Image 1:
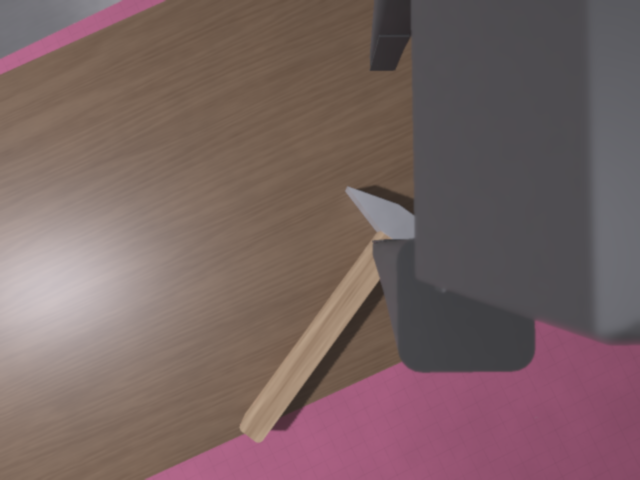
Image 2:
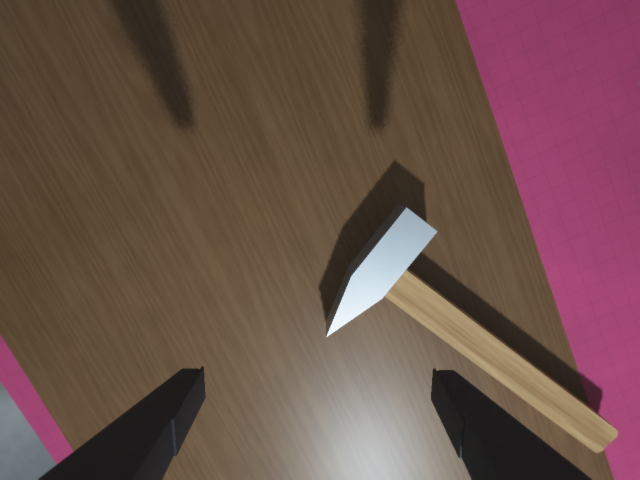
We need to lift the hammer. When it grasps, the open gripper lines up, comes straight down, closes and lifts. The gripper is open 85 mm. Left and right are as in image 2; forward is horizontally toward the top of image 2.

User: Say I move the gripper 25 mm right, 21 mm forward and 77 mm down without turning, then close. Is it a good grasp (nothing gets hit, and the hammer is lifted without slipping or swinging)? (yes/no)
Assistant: yes

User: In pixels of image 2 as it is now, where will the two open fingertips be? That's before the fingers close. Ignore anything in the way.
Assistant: (287, 272) and (438, 273)

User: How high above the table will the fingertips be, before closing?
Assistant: 12 mm

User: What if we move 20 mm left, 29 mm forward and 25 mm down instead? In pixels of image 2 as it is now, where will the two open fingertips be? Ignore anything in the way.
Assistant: (171, 287) and (372, 289)

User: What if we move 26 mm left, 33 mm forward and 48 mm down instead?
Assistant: (175, 264) and (352, 265)

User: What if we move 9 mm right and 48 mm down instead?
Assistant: (250, 328) and (421, 330)

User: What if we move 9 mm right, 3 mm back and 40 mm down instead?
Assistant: (249, 342) and (426, 343)

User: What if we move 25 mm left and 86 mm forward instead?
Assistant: (114, 145) and (370, 147)

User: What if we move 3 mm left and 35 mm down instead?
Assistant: (220, 340) and (404, 341)
